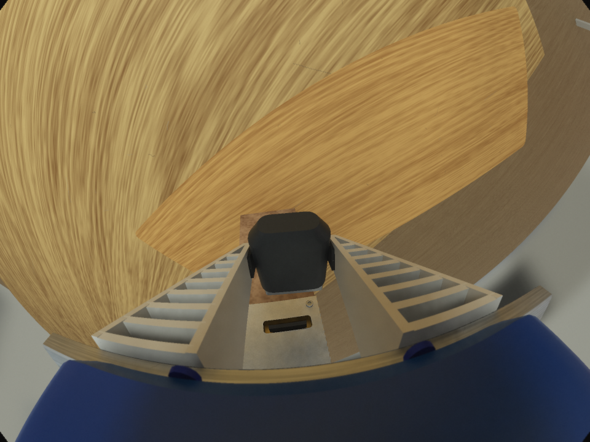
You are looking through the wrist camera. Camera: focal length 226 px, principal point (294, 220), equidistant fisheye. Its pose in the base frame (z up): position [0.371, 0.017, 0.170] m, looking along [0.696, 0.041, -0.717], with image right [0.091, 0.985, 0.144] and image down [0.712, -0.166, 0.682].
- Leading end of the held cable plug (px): (293, 286)
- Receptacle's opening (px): (287, 324)
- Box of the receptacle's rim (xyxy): [263, 315, 312, 333]
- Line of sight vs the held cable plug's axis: 30°
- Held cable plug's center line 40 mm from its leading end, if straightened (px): (289, 232)
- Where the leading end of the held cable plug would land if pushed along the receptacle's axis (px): (295, 309)

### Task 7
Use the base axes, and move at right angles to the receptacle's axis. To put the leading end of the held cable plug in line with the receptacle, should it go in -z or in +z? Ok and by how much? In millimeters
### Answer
+z, 8.9 mm

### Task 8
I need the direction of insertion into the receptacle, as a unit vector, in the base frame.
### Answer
[1.00, -0.05, 0.00]

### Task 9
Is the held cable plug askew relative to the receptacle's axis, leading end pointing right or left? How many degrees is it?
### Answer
0°

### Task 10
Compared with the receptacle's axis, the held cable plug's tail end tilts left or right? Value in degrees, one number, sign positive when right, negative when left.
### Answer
0

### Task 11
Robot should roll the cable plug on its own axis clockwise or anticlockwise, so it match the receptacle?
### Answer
anticlockwise

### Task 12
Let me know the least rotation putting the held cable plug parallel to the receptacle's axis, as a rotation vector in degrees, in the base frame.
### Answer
[0, 0, 0]

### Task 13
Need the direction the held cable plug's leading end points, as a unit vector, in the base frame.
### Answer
[1.00, -0.05, 0.00]

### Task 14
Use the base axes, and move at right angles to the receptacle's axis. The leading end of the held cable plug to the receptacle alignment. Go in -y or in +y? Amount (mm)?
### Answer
-y, 6.4 mm

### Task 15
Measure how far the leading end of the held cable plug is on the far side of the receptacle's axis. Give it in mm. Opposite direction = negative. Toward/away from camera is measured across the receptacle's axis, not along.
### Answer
9.0

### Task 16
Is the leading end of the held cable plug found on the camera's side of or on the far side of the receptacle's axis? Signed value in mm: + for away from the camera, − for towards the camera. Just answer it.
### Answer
9.0
